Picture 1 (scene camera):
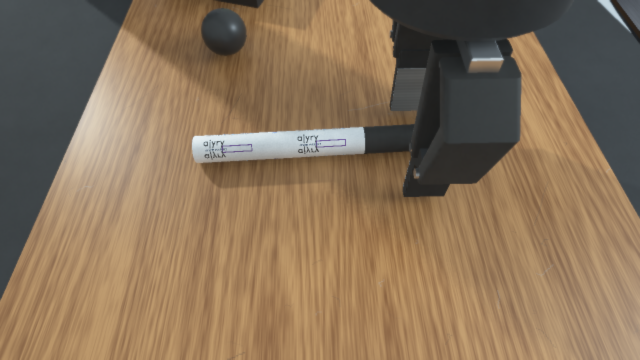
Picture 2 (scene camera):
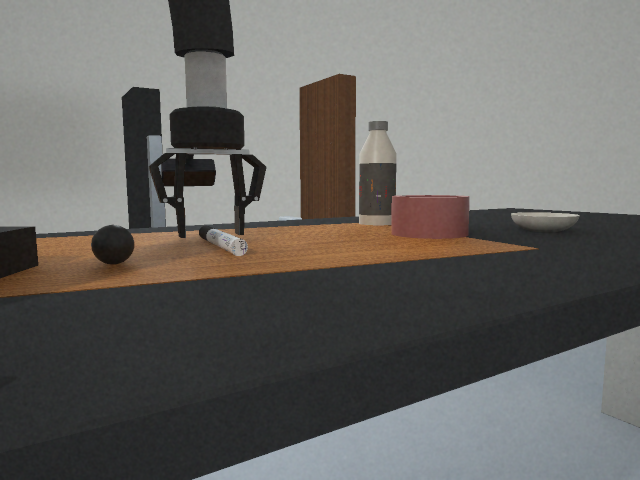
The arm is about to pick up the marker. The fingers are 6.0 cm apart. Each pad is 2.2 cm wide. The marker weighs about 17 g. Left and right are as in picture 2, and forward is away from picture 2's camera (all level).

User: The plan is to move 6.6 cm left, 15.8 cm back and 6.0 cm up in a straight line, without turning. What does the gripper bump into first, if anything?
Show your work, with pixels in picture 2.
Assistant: Path of the gripper's tip: (211, 235) to (82, 185)
Height above the table: 0.5 cm to 6.5 cm
Nothing is in the way.
Answer: Nothing
